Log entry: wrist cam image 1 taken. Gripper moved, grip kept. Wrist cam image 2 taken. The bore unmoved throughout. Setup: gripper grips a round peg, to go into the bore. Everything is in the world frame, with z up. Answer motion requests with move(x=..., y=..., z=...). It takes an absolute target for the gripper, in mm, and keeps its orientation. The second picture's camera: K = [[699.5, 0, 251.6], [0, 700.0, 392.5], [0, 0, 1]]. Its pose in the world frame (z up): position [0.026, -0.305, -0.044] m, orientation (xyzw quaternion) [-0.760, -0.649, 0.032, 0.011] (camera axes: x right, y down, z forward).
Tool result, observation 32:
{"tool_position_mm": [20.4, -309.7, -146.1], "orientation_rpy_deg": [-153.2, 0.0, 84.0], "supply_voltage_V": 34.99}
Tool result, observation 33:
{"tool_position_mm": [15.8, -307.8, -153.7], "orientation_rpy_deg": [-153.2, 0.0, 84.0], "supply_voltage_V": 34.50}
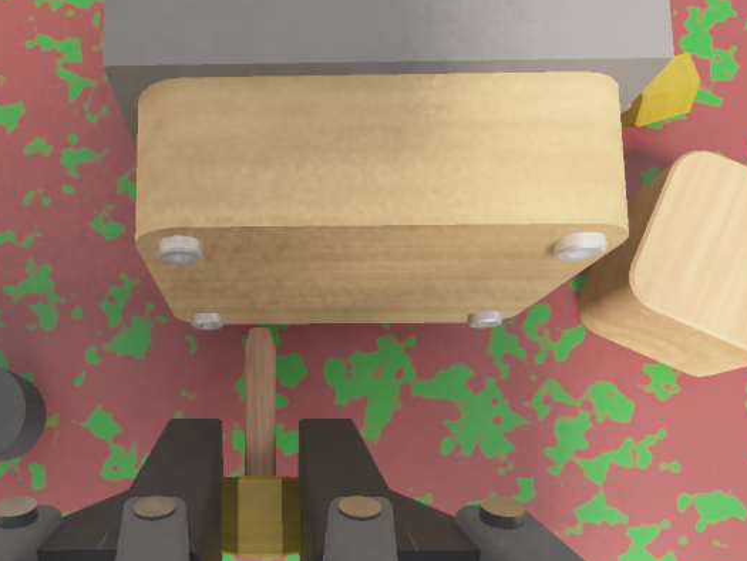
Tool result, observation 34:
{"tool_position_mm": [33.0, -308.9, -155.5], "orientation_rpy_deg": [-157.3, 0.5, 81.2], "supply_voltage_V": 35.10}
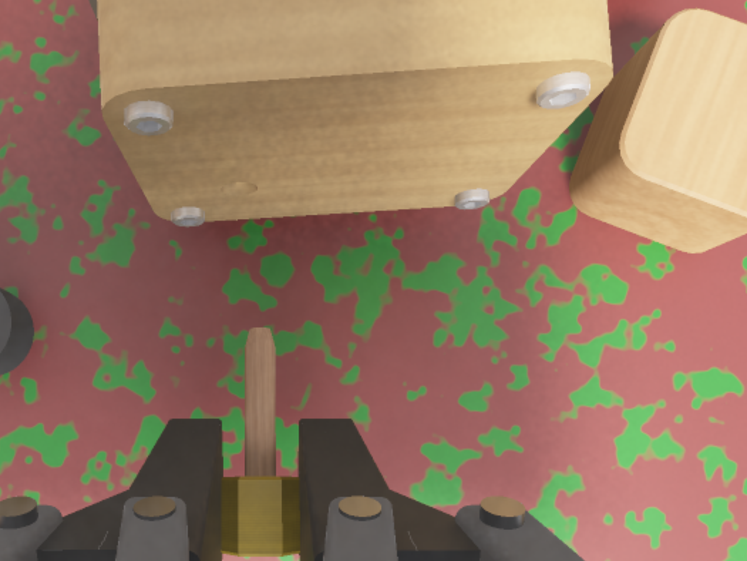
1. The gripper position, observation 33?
[15.8, -307.8, -153.7]
